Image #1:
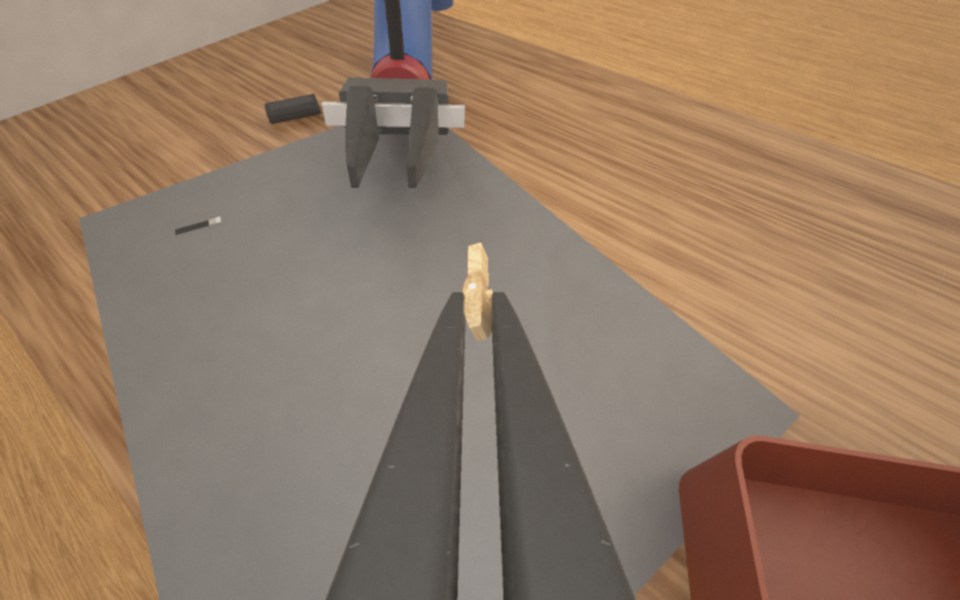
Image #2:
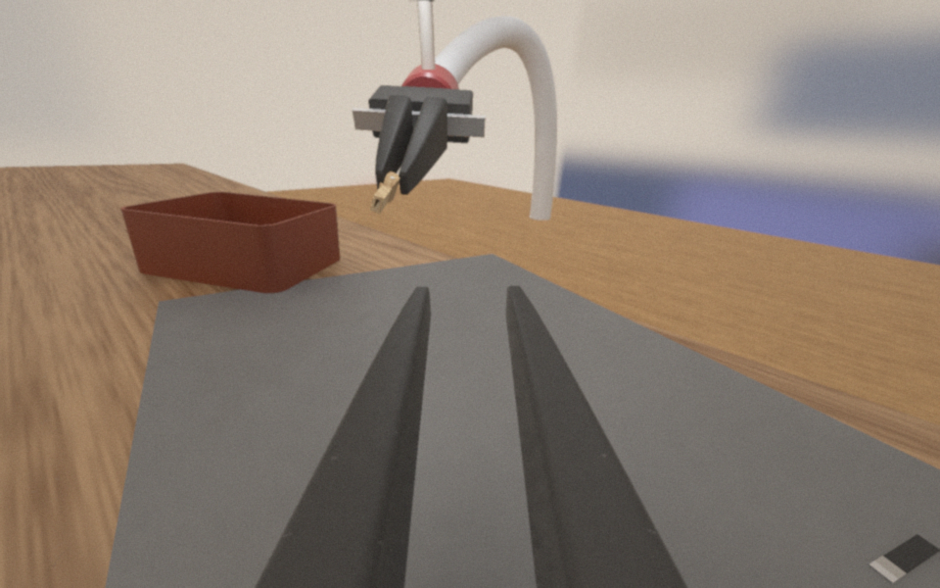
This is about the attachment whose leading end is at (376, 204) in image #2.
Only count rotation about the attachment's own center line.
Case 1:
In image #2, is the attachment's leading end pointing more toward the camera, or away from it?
Toward
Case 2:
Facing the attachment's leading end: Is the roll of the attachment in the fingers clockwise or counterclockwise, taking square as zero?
Clockwise
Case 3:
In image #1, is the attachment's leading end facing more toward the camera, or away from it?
Away
